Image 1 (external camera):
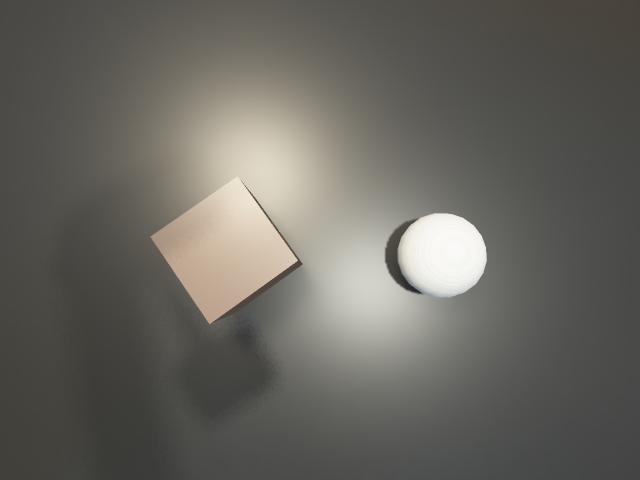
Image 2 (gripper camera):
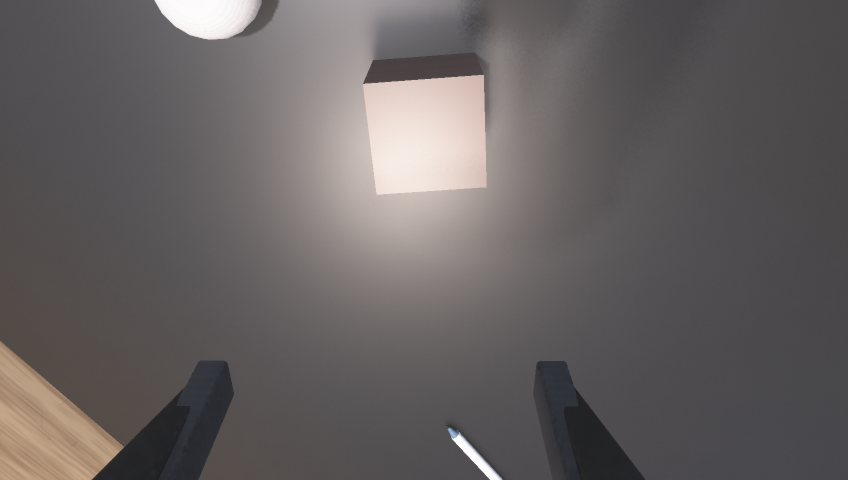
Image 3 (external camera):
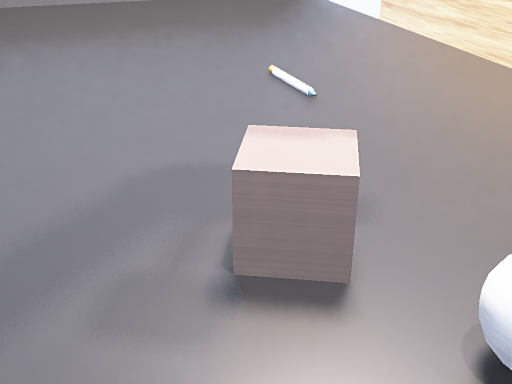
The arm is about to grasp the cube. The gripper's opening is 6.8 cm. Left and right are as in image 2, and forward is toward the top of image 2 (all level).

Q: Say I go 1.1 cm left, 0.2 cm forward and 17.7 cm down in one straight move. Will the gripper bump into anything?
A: Yes.
